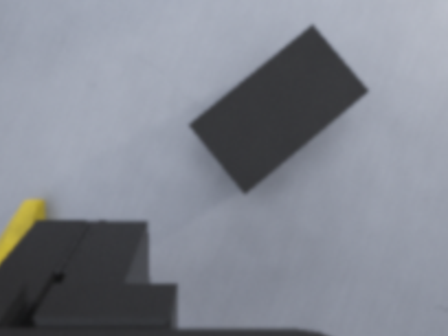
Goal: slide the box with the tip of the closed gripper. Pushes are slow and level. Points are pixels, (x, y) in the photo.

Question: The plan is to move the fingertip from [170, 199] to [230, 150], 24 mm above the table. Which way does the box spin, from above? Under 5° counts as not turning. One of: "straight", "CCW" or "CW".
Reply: straight
